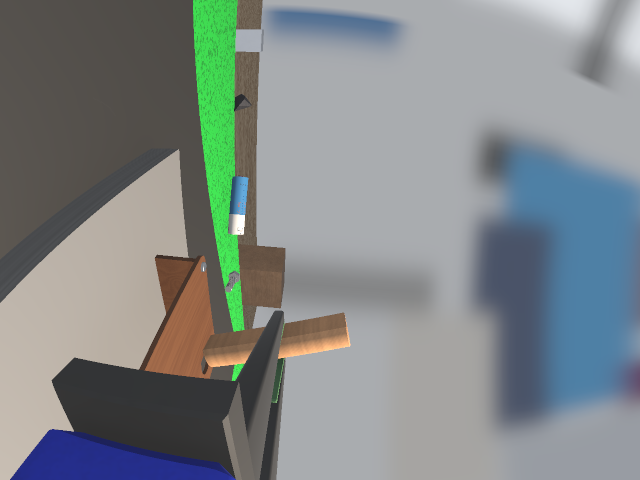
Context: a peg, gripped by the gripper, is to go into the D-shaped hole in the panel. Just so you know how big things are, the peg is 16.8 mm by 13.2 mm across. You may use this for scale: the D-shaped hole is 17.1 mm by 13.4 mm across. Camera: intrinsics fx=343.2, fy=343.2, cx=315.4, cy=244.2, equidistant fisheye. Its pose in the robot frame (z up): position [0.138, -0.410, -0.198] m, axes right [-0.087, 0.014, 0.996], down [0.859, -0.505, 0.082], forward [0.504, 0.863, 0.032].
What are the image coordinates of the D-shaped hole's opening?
(205, 358)

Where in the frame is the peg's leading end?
(209, 350)

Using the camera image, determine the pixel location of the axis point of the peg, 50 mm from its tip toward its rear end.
(309, 335)

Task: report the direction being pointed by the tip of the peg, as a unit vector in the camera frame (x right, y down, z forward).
[-0.98, 0.20, 0.06]

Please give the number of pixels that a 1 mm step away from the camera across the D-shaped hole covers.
0.5

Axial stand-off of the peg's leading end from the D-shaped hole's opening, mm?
4 mm

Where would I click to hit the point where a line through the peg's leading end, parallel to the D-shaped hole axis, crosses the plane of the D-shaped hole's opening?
(201, 349)

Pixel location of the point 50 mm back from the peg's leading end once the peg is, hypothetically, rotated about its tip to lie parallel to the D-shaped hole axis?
(311, 360)

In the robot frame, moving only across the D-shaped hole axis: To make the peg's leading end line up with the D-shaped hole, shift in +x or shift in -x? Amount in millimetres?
+x, 11 mm

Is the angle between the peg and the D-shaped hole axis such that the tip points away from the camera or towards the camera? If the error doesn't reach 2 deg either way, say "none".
away

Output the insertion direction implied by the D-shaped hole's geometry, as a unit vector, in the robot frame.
[0.00, 0.00, -1.00]

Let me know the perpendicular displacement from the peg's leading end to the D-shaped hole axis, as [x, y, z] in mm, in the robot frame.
[11.4, 3.7, 0.0]

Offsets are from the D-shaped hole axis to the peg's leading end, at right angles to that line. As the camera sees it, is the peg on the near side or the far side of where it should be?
the near side

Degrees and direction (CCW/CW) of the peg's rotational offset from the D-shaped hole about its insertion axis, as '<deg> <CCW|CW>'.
14 CW

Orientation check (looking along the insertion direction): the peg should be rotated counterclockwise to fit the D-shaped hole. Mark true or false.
True

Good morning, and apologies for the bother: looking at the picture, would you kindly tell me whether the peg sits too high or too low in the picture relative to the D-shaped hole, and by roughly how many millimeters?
Too high, by 4 mm

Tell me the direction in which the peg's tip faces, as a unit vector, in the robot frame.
[0.29, -0.06, -0.96]
